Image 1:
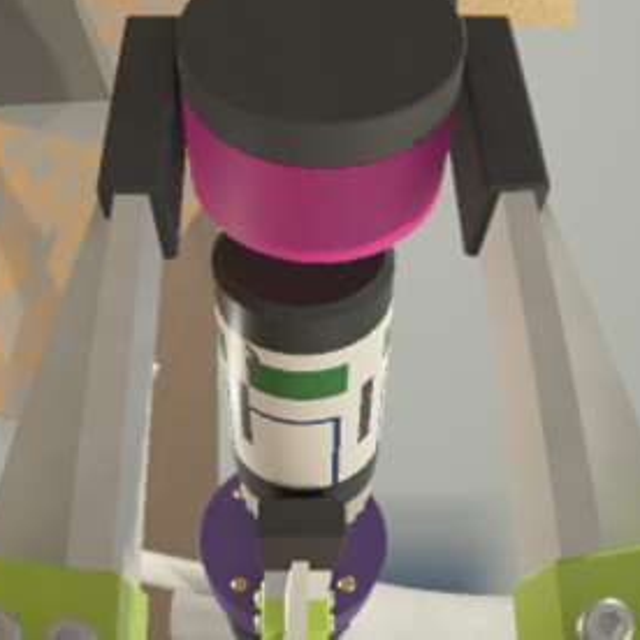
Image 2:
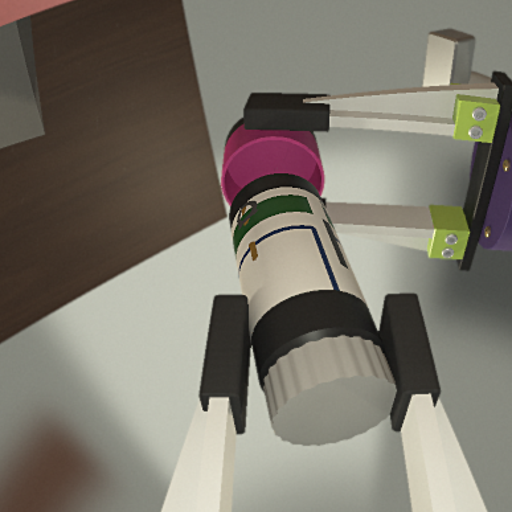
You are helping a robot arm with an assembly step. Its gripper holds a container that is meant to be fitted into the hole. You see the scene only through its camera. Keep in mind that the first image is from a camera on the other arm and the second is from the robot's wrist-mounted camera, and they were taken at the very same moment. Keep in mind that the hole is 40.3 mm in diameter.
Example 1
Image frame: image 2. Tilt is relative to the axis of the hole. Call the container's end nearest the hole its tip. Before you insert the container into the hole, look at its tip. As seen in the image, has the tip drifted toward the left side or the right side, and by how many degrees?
The left side, 8 degrees
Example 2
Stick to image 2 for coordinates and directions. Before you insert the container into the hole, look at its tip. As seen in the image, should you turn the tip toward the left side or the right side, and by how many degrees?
The right side, 8 degrees
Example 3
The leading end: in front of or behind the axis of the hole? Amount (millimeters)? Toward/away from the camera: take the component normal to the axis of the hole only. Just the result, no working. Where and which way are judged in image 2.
In front, 2.0 mm
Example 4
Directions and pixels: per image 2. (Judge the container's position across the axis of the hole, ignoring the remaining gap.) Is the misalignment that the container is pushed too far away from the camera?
No
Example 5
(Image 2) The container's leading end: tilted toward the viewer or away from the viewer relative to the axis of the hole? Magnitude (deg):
Toward, 1°
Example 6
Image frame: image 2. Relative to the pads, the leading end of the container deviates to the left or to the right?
Left
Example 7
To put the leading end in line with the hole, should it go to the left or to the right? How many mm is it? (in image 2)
Left, 0.2 mm
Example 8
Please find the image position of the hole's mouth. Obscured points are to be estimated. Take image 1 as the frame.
(317, 163)
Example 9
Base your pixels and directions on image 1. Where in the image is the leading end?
(303, 246)
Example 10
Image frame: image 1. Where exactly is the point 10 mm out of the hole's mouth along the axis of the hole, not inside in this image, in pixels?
(315, 202)
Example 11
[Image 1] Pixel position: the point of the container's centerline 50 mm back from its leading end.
(305, 401)
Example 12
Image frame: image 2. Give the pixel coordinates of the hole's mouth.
(273, 183)
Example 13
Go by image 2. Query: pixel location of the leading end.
(275, 210)
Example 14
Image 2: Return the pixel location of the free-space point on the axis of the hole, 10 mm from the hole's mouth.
(273, 196)
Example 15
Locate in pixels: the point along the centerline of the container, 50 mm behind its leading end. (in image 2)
(304, 308)
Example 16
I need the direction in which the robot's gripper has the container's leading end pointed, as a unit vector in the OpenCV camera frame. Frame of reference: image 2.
[-0.22, -0.68, 0.70]
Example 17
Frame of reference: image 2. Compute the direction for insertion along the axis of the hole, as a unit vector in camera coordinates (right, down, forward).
[-0.09, -0.67, 0.73]
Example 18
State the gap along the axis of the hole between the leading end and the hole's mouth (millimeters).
22.4 mm
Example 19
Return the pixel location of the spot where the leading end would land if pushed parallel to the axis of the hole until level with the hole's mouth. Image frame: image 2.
(273, 179)
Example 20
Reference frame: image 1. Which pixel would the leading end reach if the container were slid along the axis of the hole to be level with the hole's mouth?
(305, 164)
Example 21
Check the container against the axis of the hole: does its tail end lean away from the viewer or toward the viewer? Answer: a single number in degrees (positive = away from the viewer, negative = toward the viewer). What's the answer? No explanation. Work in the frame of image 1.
-8
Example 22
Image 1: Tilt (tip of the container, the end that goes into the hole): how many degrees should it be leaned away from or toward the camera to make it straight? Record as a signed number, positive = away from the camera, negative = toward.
-8°
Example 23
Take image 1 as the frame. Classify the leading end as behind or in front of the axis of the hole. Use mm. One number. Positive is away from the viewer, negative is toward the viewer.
-0.2
